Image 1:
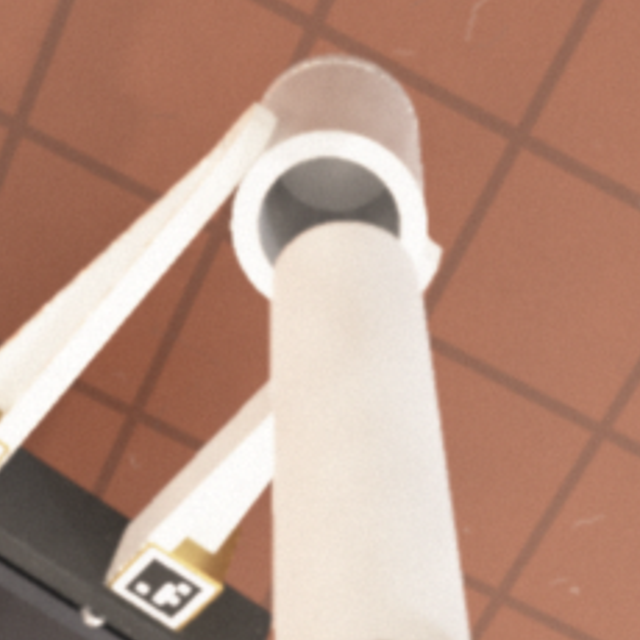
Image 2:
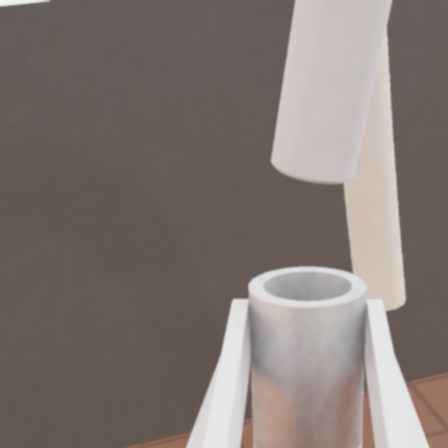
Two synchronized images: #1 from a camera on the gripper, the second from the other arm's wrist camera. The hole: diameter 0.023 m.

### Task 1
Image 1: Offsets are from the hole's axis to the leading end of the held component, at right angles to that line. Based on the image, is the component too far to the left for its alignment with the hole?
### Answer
No
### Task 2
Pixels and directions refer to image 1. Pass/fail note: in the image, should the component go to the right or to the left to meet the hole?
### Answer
To the left
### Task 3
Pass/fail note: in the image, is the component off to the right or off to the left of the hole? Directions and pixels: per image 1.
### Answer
Off to the right
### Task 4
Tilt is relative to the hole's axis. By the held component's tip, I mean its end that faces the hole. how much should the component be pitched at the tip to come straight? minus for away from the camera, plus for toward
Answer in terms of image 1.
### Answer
-11°
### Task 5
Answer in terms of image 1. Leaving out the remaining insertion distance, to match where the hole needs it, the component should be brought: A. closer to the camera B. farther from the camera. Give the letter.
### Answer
B
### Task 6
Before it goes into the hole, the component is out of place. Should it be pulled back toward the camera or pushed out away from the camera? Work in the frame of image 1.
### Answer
Pushed out
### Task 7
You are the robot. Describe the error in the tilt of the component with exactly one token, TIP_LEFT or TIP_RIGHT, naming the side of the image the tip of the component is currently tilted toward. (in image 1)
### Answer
TIP_LEFT
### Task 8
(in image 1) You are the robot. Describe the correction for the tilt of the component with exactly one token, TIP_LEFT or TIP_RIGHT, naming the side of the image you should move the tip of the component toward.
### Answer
TIP_RIGHT
